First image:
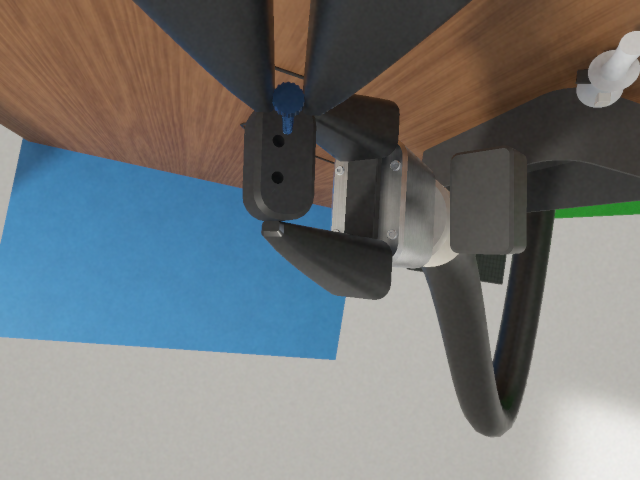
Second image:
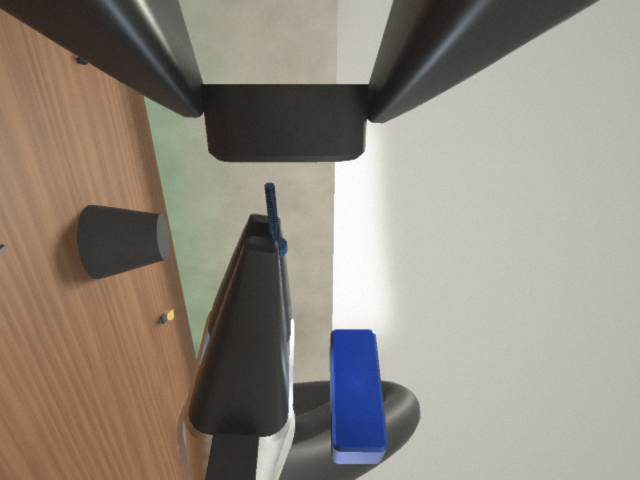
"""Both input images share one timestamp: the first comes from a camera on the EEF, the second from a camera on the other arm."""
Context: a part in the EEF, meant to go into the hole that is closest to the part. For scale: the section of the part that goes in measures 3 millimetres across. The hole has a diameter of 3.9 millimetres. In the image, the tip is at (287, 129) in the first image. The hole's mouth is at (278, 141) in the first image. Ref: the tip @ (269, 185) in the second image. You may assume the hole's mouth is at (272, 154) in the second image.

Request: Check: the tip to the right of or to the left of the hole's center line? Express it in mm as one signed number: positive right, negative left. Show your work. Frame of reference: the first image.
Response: Tip at (287, 129), hole at (278, 141)
Gap along the axis ≈ 8.4 mm
Pushed straight in, it lands at (278, 136)
Its miss has a component of 0.0 px right
Scale that way ≈ 3.14 px/mm
Offset = 0.0 / 3.14 = 0.0 mm
Answer: 0.0
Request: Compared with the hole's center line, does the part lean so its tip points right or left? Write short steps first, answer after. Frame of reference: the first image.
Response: Tip at (287, 129)
20 mm back along its center line: (288, 104)
If it were straight, that would be at (314, 107)
The difference has a component of 25.3 px left
At about 4.01 px/mm, that's 25.3 / 4.01 = 6.3 mm
Its rear end leans asin(6.3 / 20) = 18° that way, so its tip points right
Answer: right
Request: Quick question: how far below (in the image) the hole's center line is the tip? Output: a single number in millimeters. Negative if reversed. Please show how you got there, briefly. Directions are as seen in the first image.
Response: Tip at (287, 129), hole at (278, 141)
Gap along the axis ≈ 8.4 mm
Pushed straight in, it lands at (278, 136)
Its miss has a component of 4.3 px toward the top of the picture
Scale that way ≈ 3.26 px/mm
Offset = 4.3 / 3.26 = 1.3 mm
Answer: -1.3
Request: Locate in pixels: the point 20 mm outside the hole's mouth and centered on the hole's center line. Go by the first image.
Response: (302, 122)
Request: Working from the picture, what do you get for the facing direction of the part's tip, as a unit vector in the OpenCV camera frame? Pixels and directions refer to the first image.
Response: [-0.10, -0.01, 1.00]
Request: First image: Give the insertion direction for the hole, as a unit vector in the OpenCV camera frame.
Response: [-0.41, -0.01, 0.91]
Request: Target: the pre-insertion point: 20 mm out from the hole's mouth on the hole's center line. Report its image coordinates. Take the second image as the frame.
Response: (276, 224)
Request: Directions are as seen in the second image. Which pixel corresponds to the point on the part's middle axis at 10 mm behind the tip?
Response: (272, 214)
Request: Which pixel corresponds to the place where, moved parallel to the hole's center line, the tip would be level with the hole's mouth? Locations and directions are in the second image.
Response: (267, 154)
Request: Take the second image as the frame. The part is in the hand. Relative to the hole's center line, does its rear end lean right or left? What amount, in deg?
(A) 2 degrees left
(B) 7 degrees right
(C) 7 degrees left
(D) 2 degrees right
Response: D
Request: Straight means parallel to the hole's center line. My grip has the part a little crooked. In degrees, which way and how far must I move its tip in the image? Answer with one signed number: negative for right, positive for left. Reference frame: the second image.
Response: -2°
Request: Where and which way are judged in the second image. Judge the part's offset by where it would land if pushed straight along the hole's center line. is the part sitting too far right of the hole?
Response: no
